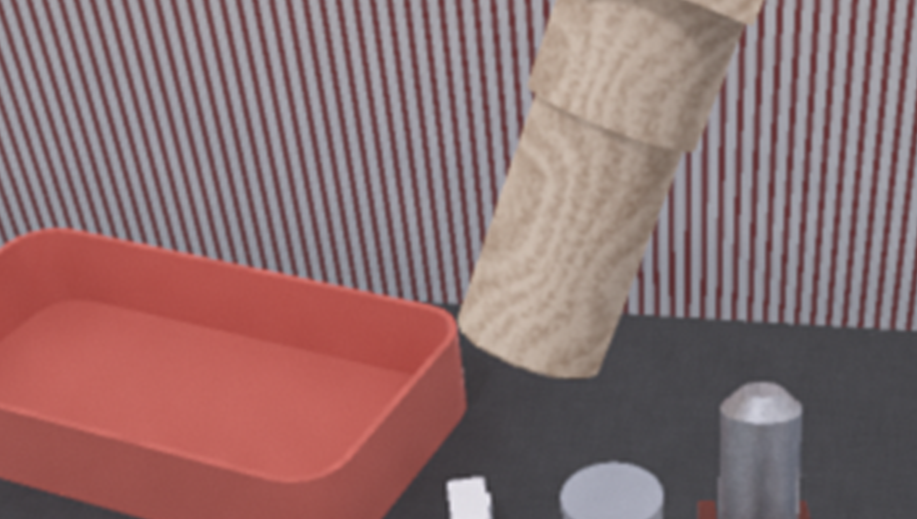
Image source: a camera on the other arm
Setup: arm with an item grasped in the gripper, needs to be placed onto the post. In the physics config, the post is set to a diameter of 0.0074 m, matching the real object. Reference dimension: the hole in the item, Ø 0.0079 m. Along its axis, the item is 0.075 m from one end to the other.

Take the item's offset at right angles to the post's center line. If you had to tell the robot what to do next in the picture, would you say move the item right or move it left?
I'd say move it right.
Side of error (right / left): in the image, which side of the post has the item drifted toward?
Left
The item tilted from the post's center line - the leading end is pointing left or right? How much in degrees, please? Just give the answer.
left, 22°
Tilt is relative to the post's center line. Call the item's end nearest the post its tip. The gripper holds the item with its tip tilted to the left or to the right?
The tip is tilted to the left.
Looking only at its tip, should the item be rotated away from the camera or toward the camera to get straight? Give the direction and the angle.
Away from the camera, 2°
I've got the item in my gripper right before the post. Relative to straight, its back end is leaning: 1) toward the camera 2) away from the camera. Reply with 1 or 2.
2
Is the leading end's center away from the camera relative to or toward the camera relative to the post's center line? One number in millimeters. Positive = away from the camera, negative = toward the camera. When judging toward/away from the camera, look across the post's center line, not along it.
+4.1
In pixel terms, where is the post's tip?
[761, 390]
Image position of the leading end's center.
[527, 346]
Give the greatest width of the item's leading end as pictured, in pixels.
149 px
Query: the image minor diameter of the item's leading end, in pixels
44 px
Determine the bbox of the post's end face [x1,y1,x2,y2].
[740, 382, 783, 397]
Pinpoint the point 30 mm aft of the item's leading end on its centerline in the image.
[644, 29]
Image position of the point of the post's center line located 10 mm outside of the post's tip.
[764, 283]
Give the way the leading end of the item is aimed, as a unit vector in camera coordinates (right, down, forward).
[-0.35, 0.87, 0.35]
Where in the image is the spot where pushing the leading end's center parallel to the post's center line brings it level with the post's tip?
[529, 377]
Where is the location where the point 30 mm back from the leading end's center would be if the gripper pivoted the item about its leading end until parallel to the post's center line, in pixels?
[511, 6]
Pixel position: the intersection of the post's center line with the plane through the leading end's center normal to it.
[762, 358]
